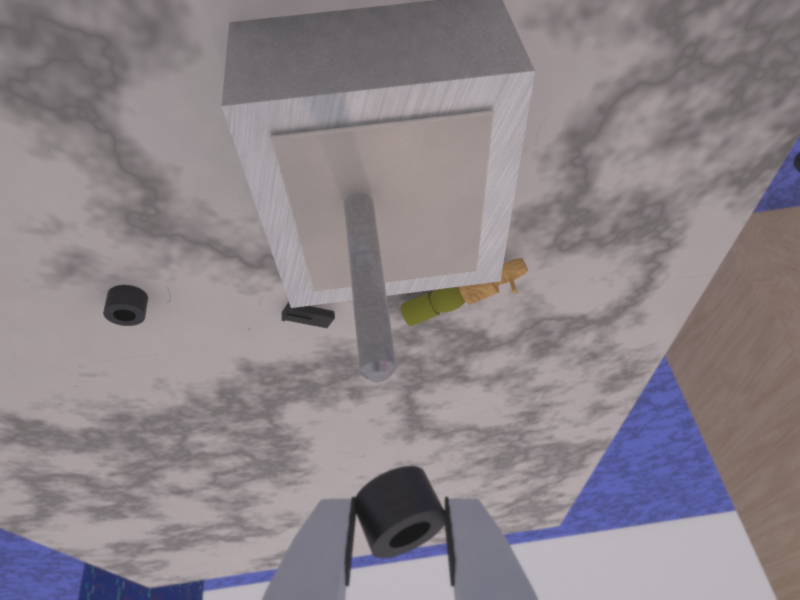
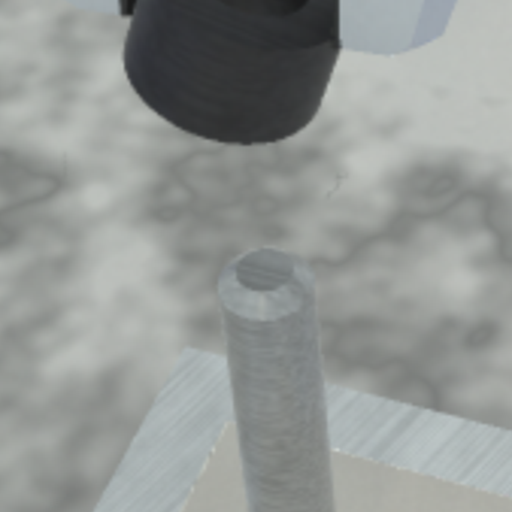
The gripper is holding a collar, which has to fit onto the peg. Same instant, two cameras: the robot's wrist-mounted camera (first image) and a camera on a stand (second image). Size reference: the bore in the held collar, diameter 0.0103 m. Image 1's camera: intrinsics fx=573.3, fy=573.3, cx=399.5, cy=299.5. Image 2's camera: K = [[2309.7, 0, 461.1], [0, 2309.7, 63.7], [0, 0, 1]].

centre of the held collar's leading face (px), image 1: (389,489)
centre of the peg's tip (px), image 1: (379,376)
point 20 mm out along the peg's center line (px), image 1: (387,449)
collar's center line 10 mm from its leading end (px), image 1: (406,527)
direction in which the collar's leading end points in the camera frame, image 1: [-0.40, -0.65, 0.64]
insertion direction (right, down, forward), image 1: [-0.13, -0.80, 0.58]
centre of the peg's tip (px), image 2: (264,269)
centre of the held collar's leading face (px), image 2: (223,73)
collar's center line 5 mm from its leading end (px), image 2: (236,33)
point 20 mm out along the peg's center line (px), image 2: (248,126)
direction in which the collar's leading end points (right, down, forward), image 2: [-0.30, 0.72, 0.63]
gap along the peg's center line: 28.7 mm
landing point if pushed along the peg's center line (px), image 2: (248,285)
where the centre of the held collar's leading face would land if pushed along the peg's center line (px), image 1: (377,381)

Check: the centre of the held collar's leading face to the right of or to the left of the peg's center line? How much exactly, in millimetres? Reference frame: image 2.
1.8 mm left

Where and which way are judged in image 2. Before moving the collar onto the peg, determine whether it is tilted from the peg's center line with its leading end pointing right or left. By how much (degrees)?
19° left

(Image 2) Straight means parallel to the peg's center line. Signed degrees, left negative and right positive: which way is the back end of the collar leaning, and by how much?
+19°

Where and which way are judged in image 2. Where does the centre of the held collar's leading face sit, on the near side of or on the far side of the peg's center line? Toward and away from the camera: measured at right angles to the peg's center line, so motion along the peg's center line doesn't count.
near side

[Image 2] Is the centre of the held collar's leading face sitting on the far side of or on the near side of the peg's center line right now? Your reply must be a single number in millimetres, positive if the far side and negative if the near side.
-1.8

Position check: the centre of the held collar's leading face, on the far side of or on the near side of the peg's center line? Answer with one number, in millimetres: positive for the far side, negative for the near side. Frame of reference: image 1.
+2.4

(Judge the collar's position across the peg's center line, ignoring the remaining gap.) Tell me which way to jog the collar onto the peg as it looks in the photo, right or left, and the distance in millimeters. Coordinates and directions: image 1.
Right, 0.7 millimeters
